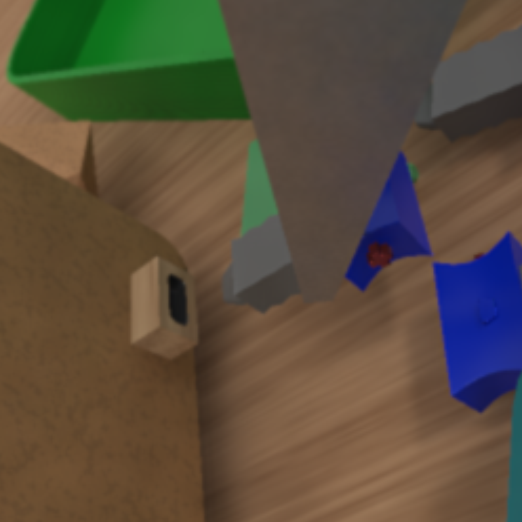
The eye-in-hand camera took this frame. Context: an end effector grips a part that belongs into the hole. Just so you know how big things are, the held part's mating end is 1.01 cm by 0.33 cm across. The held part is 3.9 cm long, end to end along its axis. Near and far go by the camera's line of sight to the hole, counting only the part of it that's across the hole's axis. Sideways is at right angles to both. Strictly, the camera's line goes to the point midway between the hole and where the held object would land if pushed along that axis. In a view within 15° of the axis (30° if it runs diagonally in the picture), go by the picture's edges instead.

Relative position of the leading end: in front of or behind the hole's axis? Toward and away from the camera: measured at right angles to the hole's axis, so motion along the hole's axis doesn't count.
in front
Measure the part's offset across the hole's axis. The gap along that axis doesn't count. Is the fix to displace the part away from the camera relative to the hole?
Yes
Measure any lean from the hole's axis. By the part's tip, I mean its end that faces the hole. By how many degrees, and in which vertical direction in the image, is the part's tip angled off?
2° up
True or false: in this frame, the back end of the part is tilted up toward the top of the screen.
False
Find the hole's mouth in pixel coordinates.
[177, 299]
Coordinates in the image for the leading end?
[226, 289]
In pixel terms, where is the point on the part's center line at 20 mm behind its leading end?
[310, 240]
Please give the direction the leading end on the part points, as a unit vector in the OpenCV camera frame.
[-0.80, 0.40, 0.45]
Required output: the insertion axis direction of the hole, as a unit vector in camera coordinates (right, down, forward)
[-0.78, 0.41, 0.48]
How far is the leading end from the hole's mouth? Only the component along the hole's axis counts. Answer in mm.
12.0 mm
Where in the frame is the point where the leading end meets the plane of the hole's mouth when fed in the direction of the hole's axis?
[182, 317]
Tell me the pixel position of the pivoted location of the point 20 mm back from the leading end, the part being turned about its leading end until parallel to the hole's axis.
[307, 238]
